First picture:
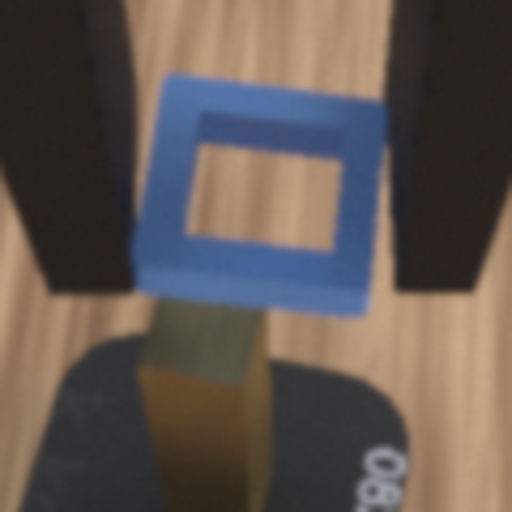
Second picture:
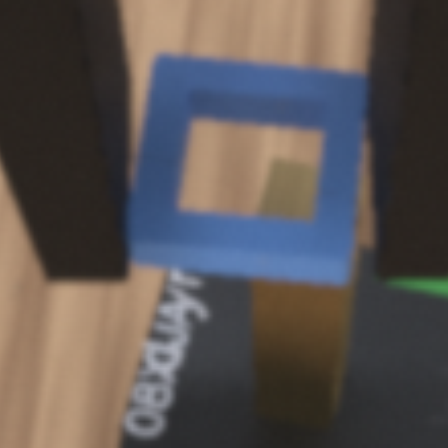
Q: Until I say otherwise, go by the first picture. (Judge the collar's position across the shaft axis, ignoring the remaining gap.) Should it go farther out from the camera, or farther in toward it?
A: Farther in toward the camera, 4.5 mm.
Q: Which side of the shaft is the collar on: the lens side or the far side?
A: the far side
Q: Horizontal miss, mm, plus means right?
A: 5.5 mm
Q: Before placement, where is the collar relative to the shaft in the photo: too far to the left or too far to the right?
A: It's too far to the right.
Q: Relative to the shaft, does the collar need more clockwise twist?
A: Yes.
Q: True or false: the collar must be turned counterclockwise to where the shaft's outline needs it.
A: False
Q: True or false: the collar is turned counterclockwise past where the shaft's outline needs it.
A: True
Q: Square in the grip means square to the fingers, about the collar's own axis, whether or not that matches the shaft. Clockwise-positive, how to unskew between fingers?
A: -7°
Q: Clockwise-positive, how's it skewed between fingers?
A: +7°
